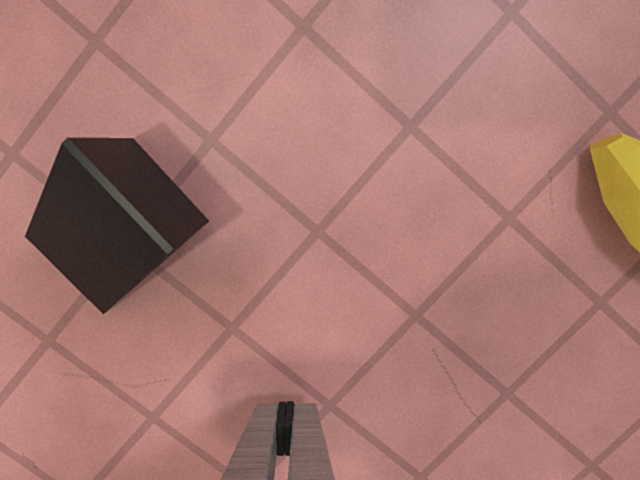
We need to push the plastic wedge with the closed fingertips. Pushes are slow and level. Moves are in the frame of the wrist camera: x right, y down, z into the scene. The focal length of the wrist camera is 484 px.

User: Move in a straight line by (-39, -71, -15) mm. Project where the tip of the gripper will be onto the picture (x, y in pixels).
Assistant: (153, 195)

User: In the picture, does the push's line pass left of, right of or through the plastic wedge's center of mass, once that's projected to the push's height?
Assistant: Right of it

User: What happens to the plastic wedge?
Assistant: It slides, and turns counterclockwise by about 35° (seen from above).
